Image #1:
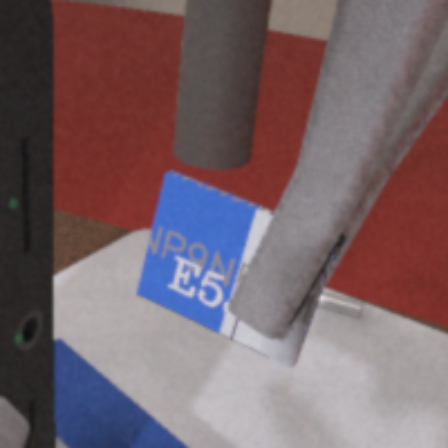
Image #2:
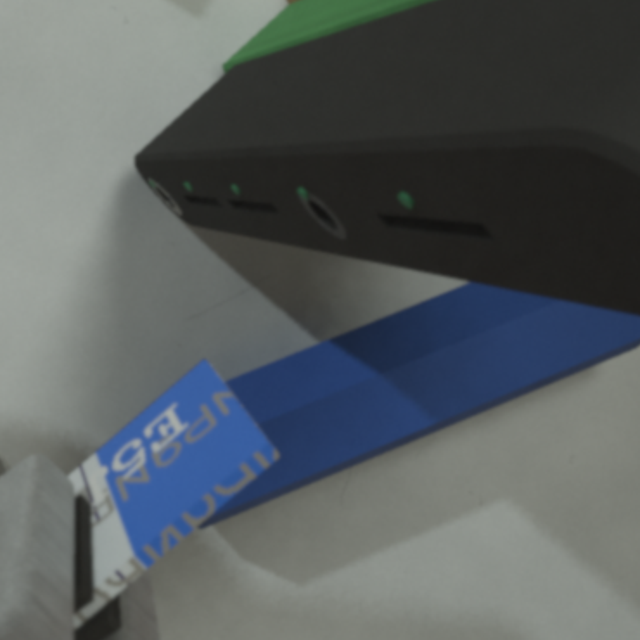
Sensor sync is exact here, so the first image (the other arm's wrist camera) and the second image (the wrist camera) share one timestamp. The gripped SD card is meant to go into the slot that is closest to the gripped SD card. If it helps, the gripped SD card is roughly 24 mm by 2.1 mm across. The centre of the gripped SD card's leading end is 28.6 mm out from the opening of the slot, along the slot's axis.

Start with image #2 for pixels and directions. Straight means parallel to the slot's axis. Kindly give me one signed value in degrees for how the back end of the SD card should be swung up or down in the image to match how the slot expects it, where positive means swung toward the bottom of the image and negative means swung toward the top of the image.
+2°
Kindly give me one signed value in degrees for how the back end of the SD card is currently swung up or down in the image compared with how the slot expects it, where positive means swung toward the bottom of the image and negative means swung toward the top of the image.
-2°
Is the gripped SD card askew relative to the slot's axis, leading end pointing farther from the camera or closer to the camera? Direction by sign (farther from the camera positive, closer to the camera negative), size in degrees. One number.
-7
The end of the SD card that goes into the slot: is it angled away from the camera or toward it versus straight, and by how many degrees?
Toward the camera, 7°
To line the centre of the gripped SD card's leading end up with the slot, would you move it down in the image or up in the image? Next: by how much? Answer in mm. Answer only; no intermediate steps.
0 mm
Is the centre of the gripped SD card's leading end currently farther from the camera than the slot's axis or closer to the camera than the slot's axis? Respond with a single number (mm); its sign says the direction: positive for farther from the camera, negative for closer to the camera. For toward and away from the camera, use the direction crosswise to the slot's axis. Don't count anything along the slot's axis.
0
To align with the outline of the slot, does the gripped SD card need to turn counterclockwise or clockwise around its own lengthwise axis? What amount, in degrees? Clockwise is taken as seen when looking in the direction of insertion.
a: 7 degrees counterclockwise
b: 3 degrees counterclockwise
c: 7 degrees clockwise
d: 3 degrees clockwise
a
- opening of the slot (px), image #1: [26, 196]
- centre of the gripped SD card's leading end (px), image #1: [152, 233]
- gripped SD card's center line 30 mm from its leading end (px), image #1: [305, 301]
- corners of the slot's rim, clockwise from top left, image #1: [21, 138], [29, 135], [31, 249], [23, 254]
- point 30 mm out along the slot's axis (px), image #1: [159, 235]
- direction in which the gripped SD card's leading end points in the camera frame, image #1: [-0.83, -0.43, 0.36]
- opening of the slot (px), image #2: [429, 226]
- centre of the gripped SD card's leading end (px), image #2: [239, 402]
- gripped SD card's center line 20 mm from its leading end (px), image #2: [101, 518]
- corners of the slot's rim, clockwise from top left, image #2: [374, 213], [482, 223], [497, 242], [387, 228]
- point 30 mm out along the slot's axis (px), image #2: [230, 410]
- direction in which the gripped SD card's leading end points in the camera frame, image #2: [0.75, -0.66, -0.09]
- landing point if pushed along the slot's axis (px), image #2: [429, 226]
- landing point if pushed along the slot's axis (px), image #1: [26, 196]
